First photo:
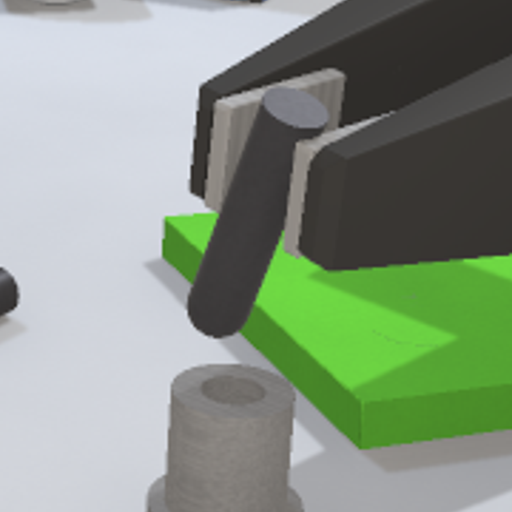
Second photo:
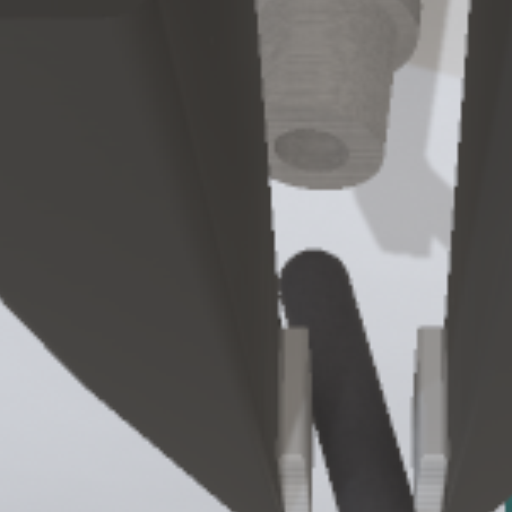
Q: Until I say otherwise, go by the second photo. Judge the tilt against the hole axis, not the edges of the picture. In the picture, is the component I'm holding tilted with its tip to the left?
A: Yes
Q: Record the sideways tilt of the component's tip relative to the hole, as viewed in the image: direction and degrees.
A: Left, 20°
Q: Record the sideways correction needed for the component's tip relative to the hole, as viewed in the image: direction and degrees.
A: Right, 20°
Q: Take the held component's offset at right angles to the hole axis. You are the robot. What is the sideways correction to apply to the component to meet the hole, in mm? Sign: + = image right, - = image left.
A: -0.8 mm
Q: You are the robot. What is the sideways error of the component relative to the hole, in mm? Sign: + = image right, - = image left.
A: +0.8 mm
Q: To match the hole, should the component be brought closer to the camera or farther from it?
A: Closer
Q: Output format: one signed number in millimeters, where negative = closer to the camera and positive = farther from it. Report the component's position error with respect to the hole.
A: 4.6
